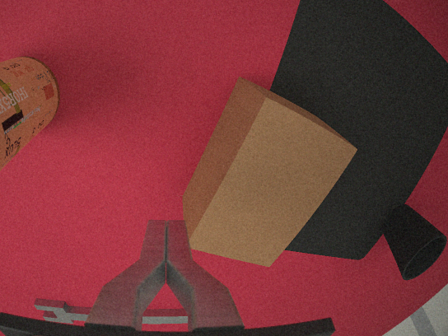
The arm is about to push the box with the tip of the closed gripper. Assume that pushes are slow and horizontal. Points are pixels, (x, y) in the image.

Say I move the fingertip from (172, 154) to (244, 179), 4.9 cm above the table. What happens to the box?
It slides along with almost no turn.
